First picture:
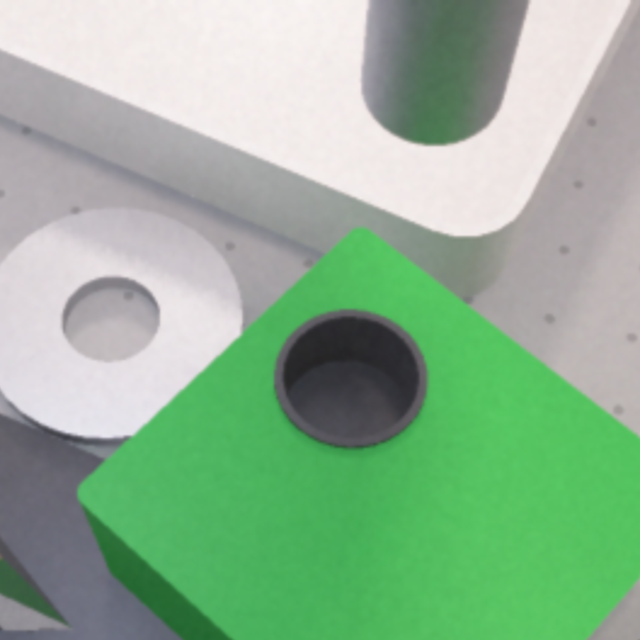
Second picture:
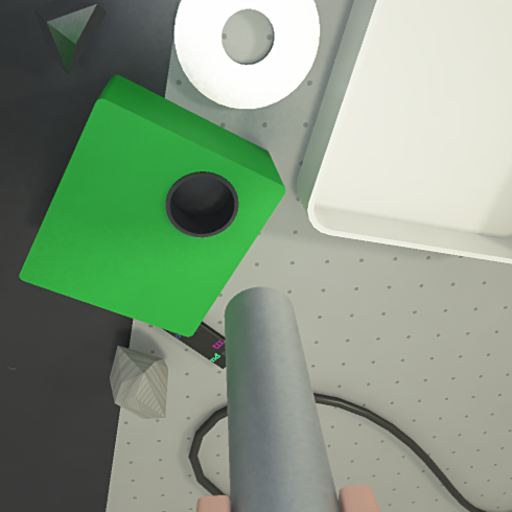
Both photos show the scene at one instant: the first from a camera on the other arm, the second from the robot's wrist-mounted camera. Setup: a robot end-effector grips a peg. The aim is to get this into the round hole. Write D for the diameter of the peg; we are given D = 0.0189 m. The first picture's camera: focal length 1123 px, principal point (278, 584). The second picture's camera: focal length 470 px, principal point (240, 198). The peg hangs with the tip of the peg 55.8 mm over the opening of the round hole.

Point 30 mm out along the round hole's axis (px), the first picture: (363, 275)
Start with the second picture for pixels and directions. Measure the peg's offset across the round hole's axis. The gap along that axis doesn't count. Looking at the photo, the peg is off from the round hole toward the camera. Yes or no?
No
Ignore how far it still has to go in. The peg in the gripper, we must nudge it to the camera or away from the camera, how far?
To the camera, 6.2 mm.
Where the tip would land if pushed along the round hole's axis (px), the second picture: (237, 215)
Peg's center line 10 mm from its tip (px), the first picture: (442, 27)
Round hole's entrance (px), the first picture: (350, 376)
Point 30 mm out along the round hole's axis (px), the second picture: (206, 250)
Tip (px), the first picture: (432, 84)
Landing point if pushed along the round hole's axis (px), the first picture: (392, 318)
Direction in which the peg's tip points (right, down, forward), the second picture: [-0.05, -0.46, 0.89]
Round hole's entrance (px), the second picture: (202, 206)
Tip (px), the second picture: (259, 314)
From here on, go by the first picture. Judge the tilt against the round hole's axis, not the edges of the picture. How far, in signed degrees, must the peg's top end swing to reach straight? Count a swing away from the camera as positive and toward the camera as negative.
+3.4°
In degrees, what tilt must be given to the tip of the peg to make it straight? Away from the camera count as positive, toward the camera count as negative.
-3.4°
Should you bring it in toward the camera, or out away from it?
In toward the camera
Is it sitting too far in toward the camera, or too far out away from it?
Too far out away from it
